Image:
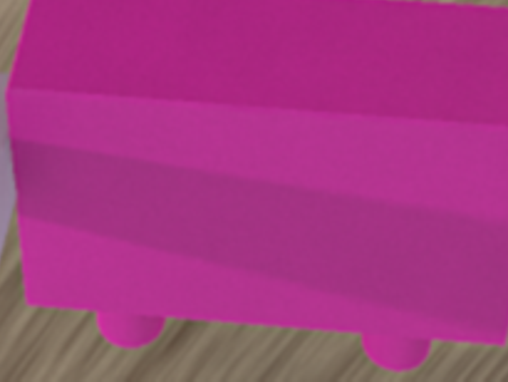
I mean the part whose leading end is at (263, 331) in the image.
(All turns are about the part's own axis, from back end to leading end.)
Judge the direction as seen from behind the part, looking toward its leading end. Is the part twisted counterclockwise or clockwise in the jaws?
clockwise
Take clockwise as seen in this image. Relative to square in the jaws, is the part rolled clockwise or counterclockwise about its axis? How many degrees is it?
2.2° clockwise
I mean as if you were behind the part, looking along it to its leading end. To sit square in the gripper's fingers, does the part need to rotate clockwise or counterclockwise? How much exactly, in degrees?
2.2° counterclockwise
